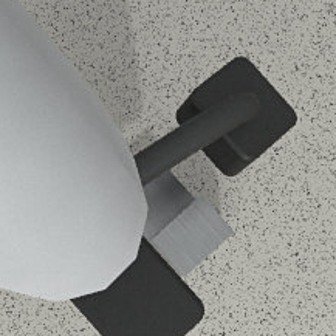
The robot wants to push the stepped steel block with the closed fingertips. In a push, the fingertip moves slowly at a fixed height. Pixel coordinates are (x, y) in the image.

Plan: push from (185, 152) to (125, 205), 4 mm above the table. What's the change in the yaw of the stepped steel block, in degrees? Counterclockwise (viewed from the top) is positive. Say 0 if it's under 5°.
49
